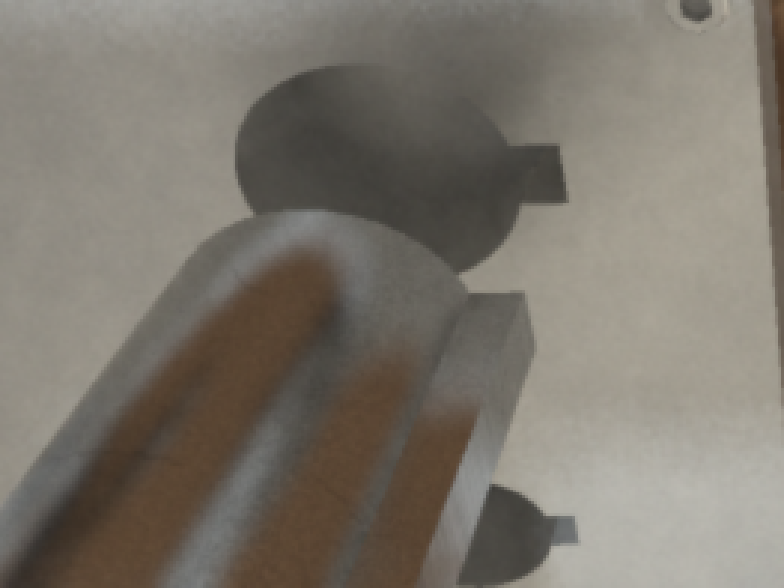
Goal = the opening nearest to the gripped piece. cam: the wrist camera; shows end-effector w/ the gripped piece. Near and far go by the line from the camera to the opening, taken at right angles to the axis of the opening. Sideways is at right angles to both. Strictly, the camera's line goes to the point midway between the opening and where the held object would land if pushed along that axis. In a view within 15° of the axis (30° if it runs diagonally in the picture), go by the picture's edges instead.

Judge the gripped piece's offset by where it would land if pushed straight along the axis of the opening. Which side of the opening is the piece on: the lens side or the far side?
the far side
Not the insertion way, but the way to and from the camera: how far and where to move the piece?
5.8 mm closer to the camera
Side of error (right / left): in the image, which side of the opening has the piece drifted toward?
Right
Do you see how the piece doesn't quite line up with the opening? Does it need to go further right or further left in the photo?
It needs to go further left.
